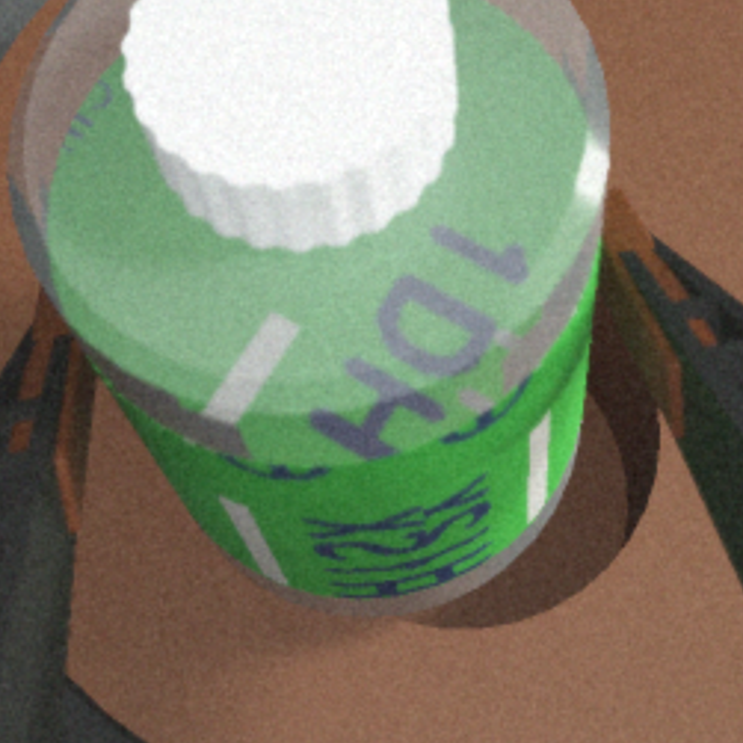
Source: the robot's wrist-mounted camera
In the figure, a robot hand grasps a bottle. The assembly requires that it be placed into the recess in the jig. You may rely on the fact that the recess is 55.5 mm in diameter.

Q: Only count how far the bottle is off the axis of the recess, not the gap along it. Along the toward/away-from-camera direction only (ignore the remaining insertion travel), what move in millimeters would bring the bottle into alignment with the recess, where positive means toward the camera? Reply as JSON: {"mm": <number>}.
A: {"mm": -2.1}

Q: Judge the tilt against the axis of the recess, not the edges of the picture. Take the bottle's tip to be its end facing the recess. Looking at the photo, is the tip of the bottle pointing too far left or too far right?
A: It's pointing too far right.

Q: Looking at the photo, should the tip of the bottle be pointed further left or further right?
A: It should be pointed further left.

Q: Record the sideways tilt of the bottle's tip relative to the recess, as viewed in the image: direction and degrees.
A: Right, 3°

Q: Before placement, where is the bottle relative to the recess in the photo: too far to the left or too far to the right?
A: It's too far to the left.

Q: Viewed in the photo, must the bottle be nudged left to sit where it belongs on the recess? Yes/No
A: No
